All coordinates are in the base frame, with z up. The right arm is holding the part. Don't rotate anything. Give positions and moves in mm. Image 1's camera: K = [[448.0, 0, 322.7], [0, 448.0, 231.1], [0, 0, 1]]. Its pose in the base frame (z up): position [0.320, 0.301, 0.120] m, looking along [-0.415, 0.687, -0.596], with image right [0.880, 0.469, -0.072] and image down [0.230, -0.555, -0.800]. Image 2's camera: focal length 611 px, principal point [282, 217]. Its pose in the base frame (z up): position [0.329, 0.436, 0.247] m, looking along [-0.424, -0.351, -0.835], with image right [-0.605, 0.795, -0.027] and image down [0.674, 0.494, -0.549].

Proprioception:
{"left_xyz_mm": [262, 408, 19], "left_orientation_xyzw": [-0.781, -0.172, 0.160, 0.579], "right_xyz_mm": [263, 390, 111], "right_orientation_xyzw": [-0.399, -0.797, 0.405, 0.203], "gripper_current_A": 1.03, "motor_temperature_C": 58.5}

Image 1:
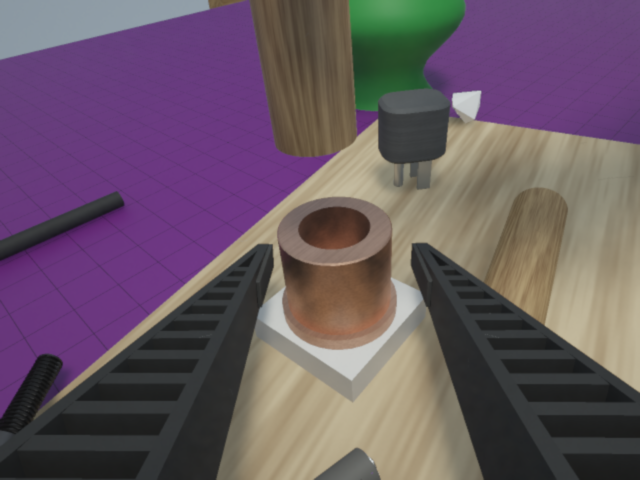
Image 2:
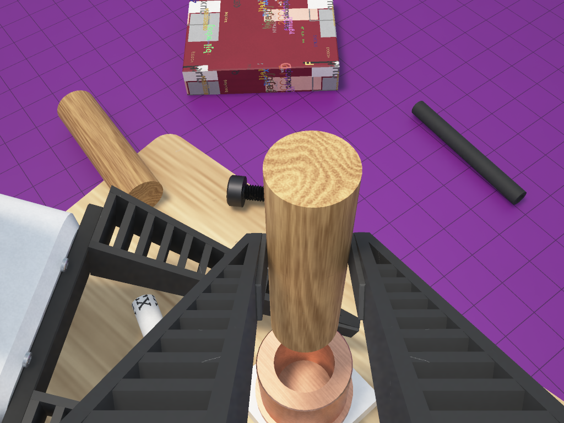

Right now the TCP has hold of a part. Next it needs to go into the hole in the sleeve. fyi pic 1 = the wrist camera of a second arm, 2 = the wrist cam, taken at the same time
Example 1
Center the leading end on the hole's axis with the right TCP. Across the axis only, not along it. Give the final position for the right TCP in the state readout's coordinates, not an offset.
[265, 392, 111]
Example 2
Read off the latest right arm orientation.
[-0.399, -0.797, 0.405, 0.203]
